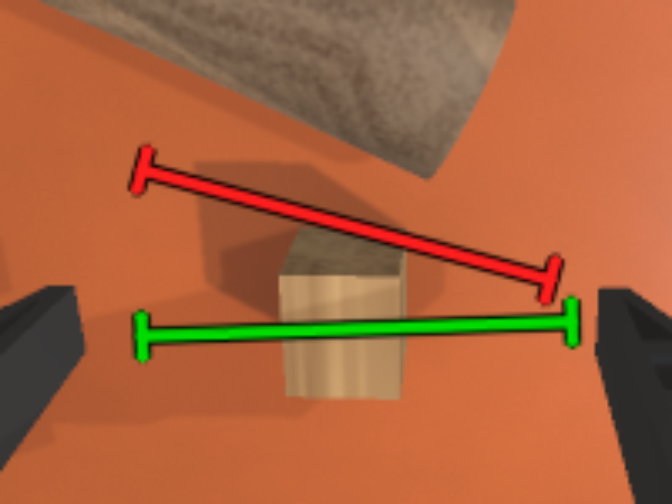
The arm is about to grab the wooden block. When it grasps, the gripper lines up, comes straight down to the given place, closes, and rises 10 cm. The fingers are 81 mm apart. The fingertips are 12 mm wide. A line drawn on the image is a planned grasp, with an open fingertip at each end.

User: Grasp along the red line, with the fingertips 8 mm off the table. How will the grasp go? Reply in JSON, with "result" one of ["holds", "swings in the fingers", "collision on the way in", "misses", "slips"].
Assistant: {"result": "slips"}
